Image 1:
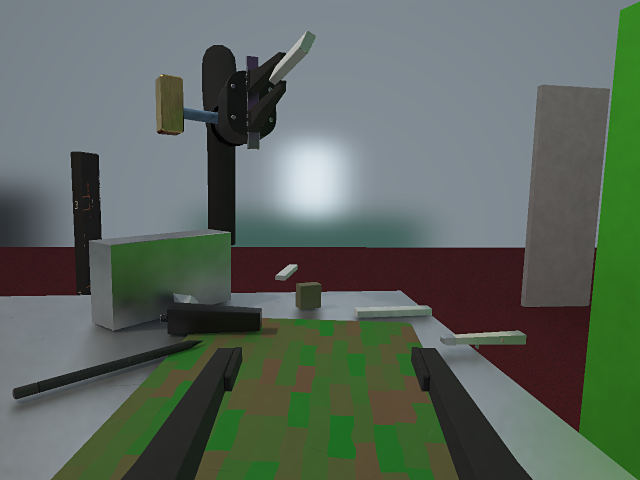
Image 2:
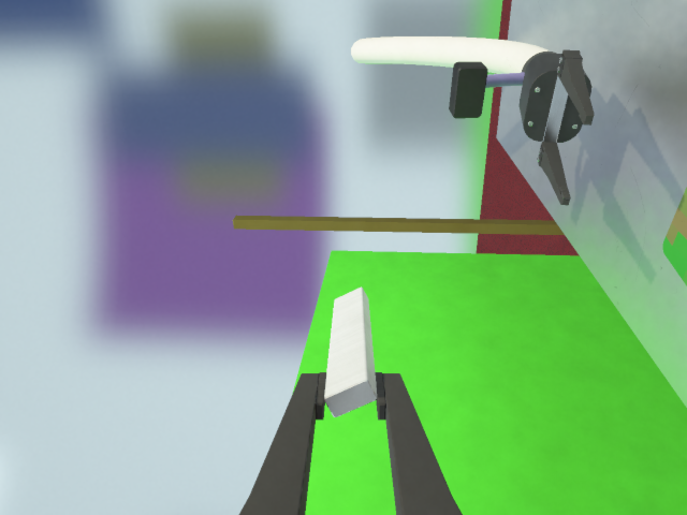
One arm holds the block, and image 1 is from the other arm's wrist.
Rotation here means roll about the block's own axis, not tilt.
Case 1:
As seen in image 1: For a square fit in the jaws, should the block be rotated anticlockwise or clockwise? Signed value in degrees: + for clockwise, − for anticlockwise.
-26
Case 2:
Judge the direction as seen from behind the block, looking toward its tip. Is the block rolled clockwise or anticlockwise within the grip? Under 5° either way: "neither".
anticlockwise
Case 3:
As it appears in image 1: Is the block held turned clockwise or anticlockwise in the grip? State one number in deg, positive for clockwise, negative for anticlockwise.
26
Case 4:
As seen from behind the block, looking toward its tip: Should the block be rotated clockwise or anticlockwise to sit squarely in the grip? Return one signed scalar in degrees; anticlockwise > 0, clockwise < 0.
-26
